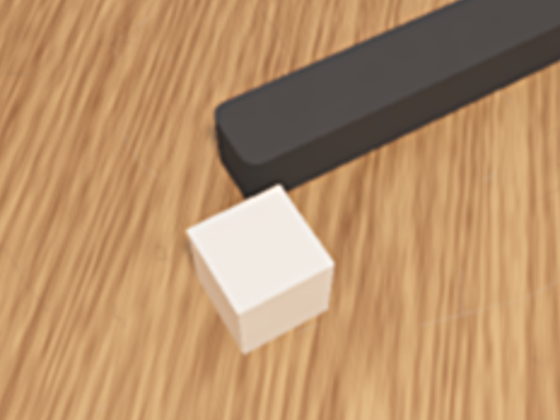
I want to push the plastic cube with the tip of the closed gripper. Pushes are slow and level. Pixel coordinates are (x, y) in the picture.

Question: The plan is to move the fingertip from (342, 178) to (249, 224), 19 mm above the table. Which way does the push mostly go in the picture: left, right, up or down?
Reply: left

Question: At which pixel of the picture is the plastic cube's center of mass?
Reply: (261, 271)

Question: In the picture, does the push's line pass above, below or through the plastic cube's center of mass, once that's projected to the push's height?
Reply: Above it

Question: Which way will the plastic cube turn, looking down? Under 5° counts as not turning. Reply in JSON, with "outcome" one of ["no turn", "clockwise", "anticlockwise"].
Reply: {"outcome": "anticlockwise"}
